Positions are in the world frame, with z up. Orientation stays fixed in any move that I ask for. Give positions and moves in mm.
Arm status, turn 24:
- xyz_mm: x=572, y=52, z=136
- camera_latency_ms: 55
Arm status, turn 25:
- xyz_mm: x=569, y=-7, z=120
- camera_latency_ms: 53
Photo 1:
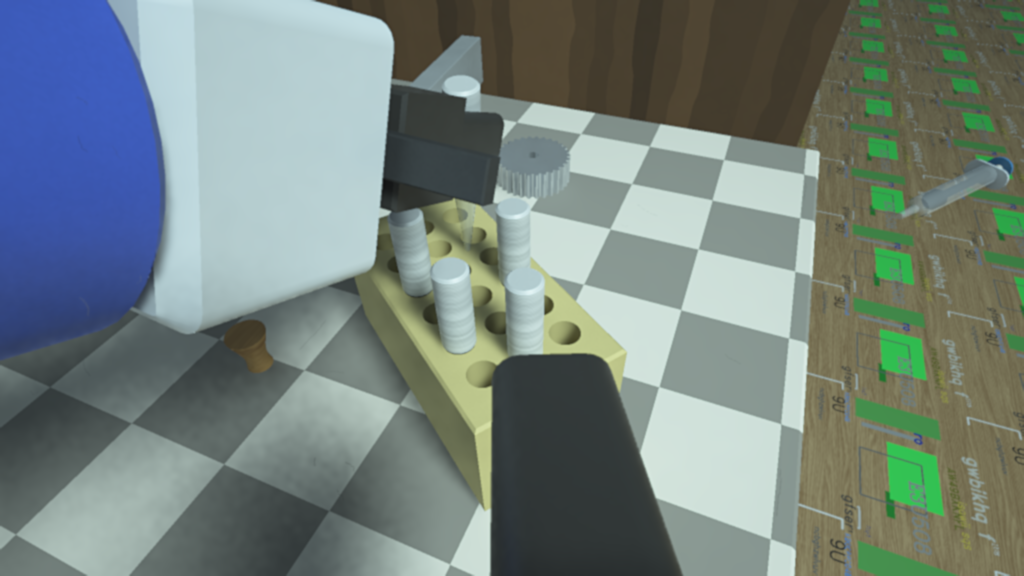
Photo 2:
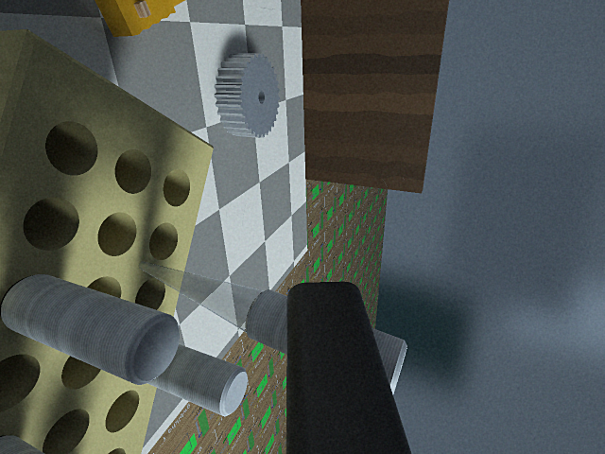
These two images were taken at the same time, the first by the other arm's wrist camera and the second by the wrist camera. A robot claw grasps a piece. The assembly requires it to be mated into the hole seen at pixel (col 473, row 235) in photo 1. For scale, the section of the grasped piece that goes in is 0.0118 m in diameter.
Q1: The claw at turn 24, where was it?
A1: x=572, y=52, z=136

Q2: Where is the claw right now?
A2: x=569, y=-7, z=120

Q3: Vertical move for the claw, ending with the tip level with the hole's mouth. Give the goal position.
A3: x=569, y=-7, z=120
